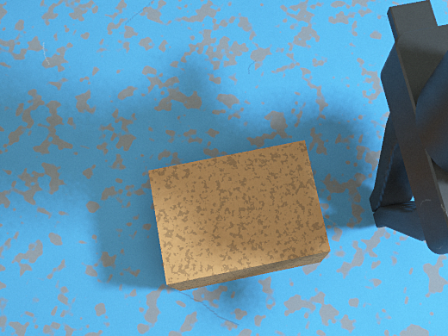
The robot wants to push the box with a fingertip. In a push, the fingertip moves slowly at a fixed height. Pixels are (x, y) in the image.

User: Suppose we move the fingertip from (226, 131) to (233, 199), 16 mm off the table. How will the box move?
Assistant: It slides along with almost no turn.
